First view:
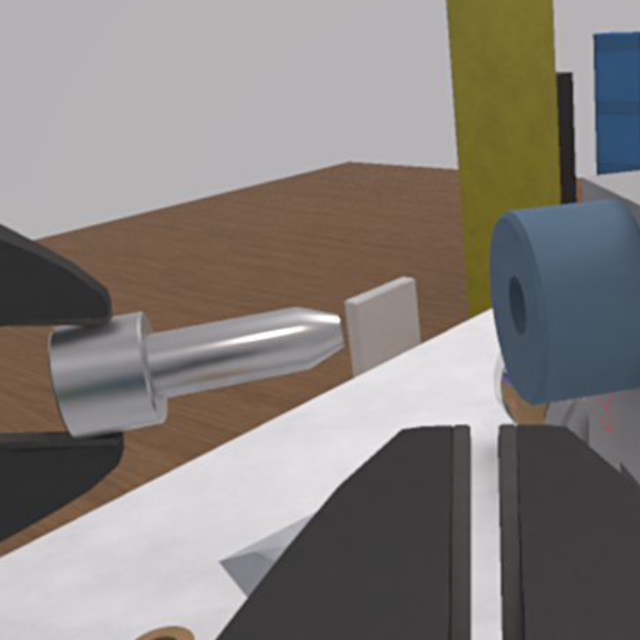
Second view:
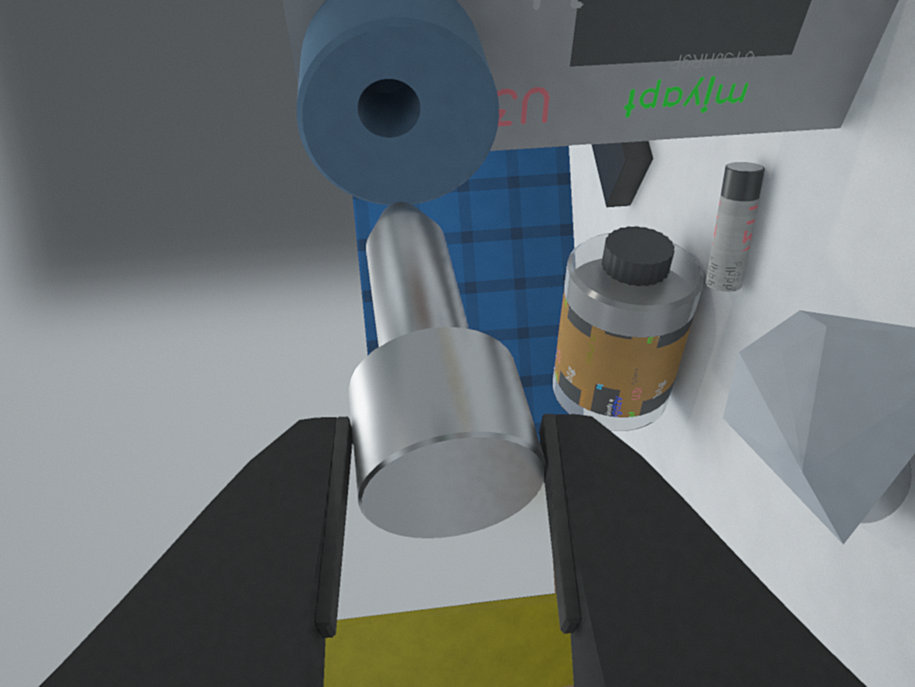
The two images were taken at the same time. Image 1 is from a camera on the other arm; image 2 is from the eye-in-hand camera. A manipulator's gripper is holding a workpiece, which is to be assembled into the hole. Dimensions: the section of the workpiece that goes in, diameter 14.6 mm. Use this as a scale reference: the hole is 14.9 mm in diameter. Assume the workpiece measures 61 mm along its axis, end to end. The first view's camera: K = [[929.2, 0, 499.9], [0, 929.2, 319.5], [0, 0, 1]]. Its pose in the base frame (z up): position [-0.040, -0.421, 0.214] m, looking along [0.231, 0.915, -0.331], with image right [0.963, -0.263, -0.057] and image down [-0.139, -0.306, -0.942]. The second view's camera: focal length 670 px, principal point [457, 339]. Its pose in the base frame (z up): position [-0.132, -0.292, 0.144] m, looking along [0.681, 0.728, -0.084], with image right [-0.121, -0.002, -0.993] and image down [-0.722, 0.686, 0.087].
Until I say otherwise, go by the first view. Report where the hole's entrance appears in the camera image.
[517, 305]
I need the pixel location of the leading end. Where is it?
[340, 330]
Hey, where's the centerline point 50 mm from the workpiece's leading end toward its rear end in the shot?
[116, 374]
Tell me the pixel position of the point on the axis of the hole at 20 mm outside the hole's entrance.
[437, 316]
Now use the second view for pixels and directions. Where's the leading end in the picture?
[400, 218]
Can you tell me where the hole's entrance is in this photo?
[389, 109]
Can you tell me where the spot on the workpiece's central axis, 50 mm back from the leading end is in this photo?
[441, 427]
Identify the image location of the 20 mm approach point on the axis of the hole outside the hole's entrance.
[393, 154]
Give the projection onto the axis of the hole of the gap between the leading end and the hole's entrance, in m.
0.0431 m
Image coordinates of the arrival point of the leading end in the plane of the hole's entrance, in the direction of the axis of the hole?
[389, 109]
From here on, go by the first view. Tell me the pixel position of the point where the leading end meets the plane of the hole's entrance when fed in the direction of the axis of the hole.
[517, 305]
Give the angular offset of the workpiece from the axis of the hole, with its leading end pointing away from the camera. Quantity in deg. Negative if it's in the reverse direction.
-1
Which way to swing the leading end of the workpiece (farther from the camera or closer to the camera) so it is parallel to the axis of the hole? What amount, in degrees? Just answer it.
farther, 1°
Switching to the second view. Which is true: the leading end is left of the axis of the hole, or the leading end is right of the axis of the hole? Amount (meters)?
0.0000 m
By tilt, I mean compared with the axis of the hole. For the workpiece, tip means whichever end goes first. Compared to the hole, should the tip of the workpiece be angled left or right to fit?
Right.
